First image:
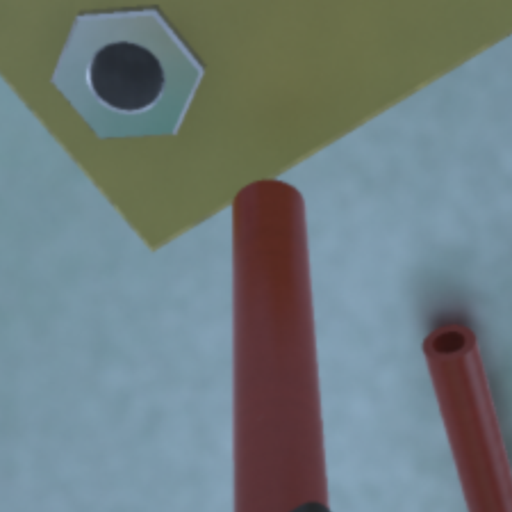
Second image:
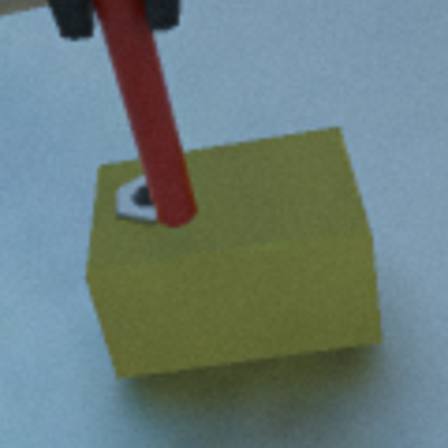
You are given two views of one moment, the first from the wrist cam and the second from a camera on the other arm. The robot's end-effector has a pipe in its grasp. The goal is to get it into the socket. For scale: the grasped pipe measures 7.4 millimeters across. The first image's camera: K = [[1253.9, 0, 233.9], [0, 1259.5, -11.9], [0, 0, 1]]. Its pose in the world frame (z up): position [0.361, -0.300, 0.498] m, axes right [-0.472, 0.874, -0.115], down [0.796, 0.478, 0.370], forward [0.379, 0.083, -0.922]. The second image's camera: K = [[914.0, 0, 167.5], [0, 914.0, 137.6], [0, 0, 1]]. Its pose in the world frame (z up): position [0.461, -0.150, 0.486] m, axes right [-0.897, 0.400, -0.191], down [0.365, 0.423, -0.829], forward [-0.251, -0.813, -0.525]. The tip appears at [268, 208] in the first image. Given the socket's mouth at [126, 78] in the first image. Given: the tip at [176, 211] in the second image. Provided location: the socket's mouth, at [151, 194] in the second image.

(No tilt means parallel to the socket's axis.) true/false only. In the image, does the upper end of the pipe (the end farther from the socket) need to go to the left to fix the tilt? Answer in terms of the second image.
false
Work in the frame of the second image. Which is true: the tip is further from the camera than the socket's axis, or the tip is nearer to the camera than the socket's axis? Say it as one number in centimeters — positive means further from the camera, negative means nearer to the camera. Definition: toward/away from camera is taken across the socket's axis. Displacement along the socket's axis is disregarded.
-1.81
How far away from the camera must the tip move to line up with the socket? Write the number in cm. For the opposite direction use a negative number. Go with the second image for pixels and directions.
+1.81
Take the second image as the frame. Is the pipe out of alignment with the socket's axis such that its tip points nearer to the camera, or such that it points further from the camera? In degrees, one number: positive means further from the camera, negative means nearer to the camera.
+11
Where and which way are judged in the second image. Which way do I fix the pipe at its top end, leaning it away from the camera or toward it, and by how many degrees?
Away from the camera, 11°
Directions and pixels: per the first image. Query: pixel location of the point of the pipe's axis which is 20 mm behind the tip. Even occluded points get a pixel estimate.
[275, 361]
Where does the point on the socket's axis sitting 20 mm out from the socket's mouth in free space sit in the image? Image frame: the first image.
[82, 175]
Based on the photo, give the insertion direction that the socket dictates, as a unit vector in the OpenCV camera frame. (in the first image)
[0.12, -0.37, 0.92]
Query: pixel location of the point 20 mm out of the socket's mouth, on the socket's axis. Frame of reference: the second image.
[129, 108]
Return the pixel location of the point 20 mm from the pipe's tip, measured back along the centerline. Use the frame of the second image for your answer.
[154, 130]
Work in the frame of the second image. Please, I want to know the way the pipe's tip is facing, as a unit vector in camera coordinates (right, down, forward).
[0.19, 0.71, 0.68]
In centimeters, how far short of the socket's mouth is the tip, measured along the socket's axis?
0.77 cm
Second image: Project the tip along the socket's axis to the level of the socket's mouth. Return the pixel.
[184, 244]
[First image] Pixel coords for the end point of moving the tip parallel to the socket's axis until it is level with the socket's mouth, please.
[275, 169]
